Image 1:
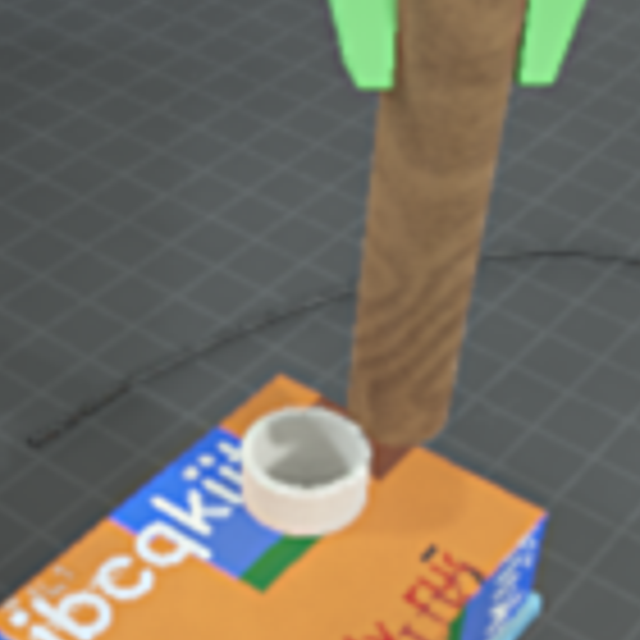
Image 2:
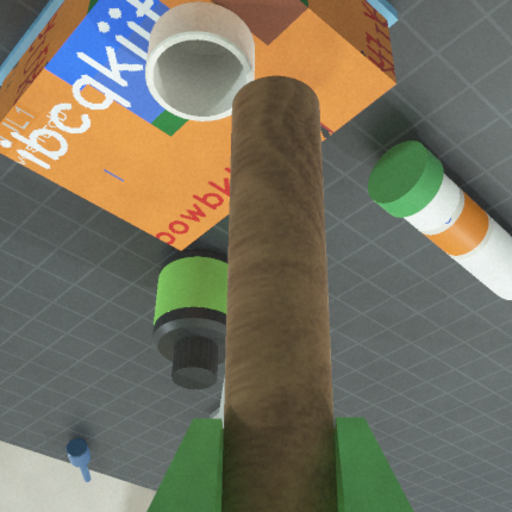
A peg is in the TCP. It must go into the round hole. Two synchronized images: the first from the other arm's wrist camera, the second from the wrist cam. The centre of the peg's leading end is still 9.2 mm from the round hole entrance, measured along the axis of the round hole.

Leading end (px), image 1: (397, 406)
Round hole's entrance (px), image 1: (305, 449)
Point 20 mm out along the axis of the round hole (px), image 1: (309, 364)
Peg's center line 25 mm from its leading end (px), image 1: (412, 305)
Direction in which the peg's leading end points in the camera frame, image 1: [-0.05, 0.62, 0.78]
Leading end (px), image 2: (275, 108)
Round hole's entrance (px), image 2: (199, 80)
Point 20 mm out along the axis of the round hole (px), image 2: (194, 145)
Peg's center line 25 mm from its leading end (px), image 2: (276, 208)
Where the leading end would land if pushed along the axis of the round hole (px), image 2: (275, 79)
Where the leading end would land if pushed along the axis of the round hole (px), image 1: (393, 444)

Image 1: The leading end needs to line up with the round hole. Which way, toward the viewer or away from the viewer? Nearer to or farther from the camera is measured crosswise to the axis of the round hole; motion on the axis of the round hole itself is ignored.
Toward

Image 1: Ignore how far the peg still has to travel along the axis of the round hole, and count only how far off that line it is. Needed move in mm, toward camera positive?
2.9 mm

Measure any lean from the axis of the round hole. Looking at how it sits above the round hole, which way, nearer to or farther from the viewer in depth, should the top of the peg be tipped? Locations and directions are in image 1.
Away from the viewer

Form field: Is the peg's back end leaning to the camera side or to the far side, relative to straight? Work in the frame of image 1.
The back end leans 7° to the camera side.

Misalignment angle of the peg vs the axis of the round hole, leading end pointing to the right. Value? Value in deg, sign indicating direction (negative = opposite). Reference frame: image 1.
-1

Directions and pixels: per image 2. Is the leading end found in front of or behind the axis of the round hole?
In front
